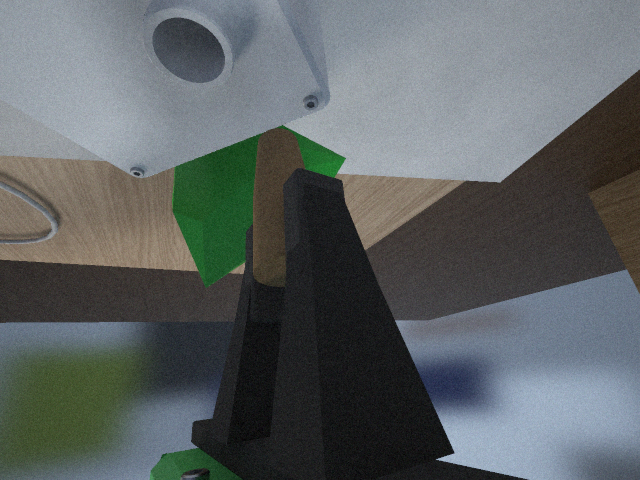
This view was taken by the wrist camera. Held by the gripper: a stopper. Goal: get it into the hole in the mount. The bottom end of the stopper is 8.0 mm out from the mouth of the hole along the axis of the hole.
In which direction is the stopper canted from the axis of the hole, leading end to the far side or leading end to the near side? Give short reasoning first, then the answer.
If it were straight, the stopper would be seen about 48° from end-on
It's seen about 41° from end-on
Its rear end leans 48 - 41 = 7° to the near side, so its leading end points to the far side
Answer: Far side
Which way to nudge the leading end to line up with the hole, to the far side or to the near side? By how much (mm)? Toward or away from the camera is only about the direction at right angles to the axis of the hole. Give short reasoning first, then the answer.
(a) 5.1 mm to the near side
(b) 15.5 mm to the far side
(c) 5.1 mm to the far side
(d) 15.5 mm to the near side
Leading end at (278,144), hole at (190,53)
Gap along the axis ≈ 8.0 mm
Pushed straight in, it lands at (277,122)
Its miss has a component of 52.7 px to the far side
Scale that way ≈ 3.4 px/mm
Offset = 52.7 / 3.4 = 15.5 mm
Answer: d
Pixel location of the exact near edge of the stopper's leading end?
(281,128)
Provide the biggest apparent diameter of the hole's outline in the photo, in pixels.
79 px
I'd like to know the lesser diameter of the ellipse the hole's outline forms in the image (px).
56 px
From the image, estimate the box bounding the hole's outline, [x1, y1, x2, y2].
[152, 17, 225, 82]
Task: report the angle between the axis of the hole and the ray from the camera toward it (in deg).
37°
